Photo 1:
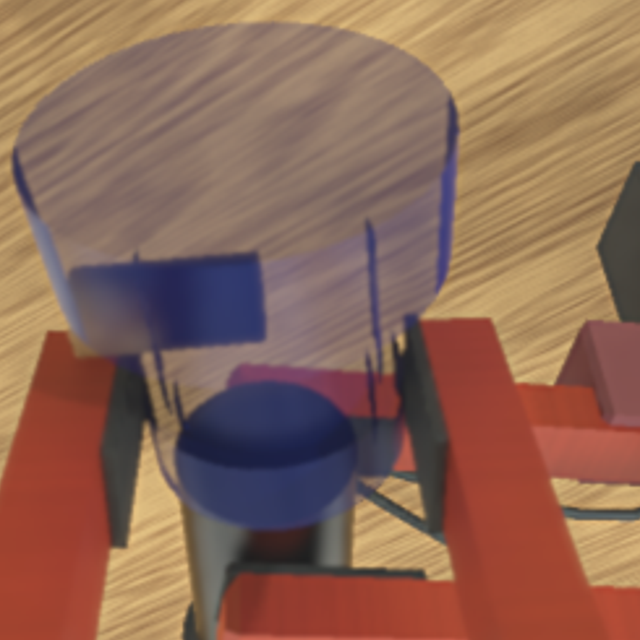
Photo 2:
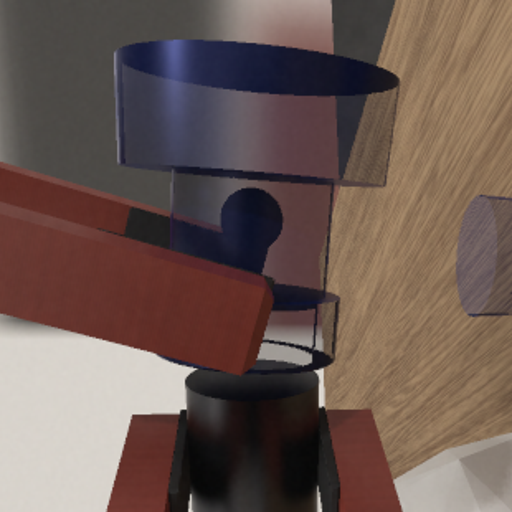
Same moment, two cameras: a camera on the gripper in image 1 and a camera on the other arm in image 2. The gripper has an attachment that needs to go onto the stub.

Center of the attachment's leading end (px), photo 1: [281, 431]
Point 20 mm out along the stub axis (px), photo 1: [261, 325]
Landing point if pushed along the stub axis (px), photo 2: [245, 382]
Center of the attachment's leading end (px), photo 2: [244, 353]

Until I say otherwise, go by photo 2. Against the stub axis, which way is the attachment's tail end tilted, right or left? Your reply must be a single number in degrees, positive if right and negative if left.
4

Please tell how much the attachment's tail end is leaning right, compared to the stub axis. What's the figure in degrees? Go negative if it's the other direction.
4
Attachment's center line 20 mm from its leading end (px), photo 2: [251, 215]
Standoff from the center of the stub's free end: 4.4 mm

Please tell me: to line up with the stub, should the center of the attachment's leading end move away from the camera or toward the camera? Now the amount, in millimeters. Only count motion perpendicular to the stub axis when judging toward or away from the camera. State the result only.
Away, 1.7 mm

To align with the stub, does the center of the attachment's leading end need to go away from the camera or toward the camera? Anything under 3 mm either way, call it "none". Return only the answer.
none
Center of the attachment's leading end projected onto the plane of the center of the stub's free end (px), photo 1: [281, 456]

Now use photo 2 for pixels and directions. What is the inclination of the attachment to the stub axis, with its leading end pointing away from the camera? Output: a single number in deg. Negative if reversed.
-5

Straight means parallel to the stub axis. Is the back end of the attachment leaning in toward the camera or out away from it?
away
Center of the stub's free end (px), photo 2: [252, 378]
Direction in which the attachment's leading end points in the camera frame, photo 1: [0.04, 0.75, 0.66]
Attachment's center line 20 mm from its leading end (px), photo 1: [261, 291]
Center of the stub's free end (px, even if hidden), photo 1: [266, 449]

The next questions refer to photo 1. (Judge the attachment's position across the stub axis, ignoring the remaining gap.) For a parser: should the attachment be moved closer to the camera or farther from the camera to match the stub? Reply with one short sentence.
It should be moved farther from the camera.

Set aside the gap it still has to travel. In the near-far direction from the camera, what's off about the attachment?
It's too near the camera.
